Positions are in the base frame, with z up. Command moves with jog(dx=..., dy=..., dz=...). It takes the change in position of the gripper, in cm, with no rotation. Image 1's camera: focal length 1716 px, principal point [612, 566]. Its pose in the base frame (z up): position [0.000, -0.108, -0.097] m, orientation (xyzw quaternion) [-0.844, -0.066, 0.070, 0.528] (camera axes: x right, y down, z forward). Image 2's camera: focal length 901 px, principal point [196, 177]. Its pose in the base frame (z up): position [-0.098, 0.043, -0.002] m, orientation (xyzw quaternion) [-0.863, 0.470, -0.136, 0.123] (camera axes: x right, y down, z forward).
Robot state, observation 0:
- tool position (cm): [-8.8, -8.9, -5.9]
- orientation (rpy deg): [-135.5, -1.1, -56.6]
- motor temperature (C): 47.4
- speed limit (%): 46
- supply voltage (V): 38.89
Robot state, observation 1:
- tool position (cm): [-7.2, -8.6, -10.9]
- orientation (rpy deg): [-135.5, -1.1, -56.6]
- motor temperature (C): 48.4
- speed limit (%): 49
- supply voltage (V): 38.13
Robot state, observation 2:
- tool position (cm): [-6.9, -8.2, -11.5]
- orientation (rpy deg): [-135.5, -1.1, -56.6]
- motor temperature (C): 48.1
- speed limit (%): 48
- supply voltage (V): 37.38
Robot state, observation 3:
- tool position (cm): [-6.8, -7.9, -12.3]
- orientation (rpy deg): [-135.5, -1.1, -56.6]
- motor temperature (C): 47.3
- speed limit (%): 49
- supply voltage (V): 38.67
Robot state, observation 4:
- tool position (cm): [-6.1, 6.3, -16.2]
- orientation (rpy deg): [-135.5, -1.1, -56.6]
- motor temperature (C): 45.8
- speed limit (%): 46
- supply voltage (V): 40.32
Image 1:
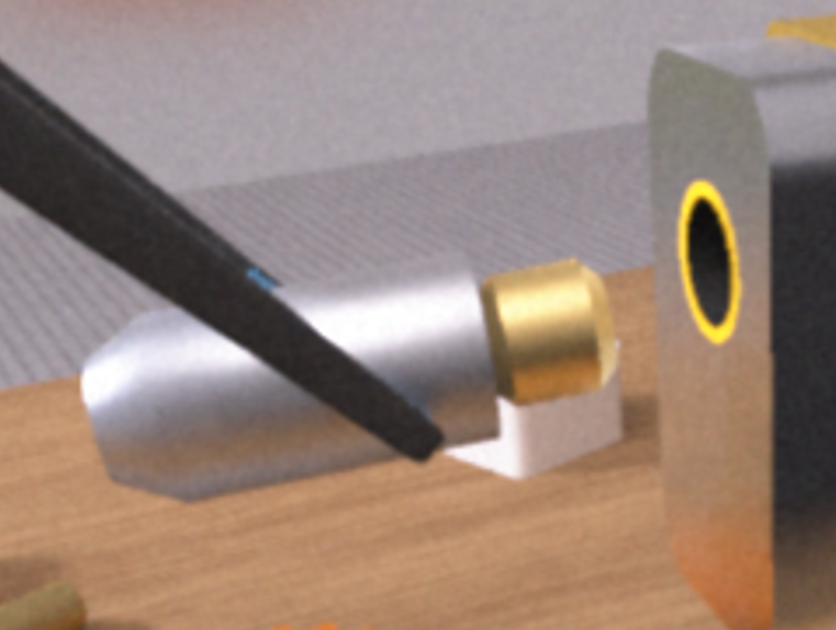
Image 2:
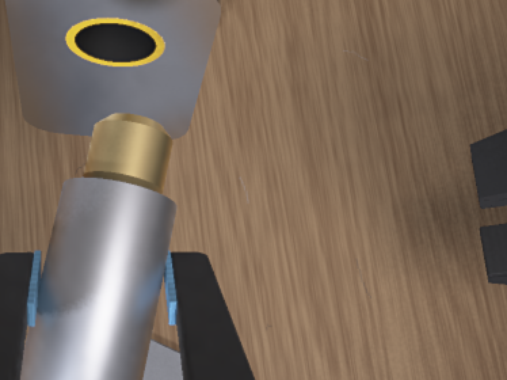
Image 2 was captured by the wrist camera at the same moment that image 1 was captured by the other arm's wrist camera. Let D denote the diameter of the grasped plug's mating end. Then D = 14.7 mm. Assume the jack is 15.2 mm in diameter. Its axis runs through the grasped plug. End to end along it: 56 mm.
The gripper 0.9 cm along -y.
jog(dx=0.0, dy=-0.9, dz=0.0)
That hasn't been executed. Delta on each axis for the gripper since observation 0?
[2.7, 15.2, -10.3]
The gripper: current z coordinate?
-16.2 cm
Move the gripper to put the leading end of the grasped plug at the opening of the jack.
jog(dx=1.0, dy=1.1, dz=0.4)
